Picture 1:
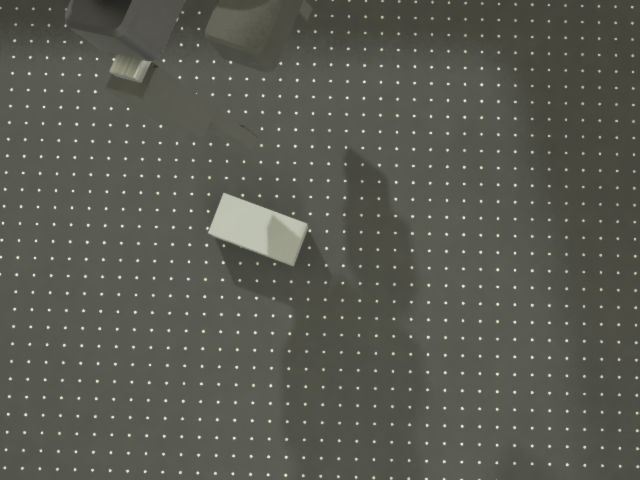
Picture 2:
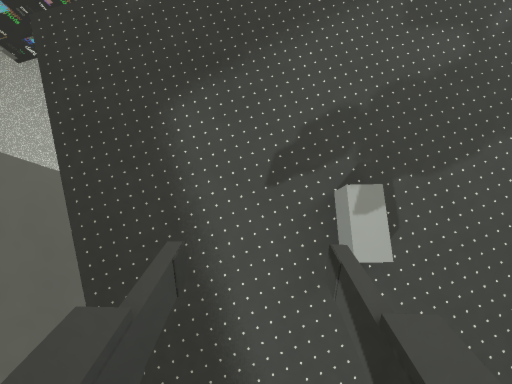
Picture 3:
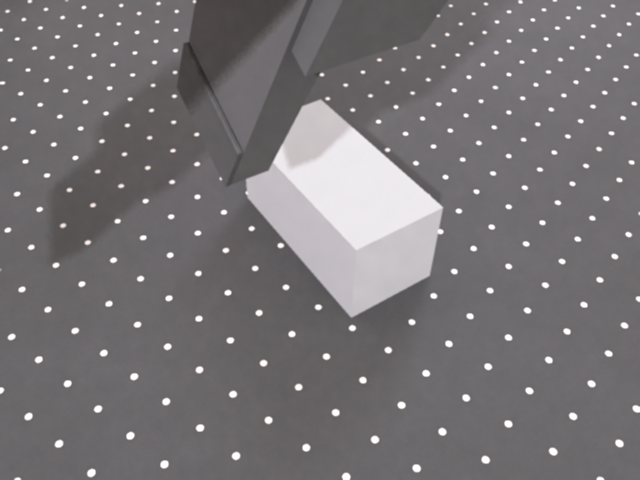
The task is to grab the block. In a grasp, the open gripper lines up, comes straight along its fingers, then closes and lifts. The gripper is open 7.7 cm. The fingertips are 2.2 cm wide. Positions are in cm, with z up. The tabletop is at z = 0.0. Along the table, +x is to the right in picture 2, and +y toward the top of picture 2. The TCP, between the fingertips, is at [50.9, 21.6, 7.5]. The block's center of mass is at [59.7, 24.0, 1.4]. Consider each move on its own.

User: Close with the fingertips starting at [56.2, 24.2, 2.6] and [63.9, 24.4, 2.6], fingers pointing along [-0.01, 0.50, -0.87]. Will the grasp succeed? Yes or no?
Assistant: Yes

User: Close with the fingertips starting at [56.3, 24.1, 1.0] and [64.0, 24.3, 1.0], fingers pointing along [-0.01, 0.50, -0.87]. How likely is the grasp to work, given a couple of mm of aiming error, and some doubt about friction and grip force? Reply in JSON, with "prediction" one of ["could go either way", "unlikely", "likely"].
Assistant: {"prediction": "likely"}

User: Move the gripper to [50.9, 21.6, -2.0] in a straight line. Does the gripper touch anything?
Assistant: Yes.

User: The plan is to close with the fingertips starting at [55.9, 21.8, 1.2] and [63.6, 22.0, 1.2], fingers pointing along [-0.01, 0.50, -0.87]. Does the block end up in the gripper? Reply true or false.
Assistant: true

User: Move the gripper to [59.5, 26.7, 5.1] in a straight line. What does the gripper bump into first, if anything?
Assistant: Nothing

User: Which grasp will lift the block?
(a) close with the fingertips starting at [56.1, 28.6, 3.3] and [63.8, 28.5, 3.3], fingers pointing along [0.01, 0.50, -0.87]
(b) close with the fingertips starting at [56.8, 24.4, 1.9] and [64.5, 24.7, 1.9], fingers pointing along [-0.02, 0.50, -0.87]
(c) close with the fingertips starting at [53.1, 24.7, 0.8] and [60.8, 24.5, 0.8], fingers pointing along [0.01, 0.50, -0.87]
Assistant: (b)
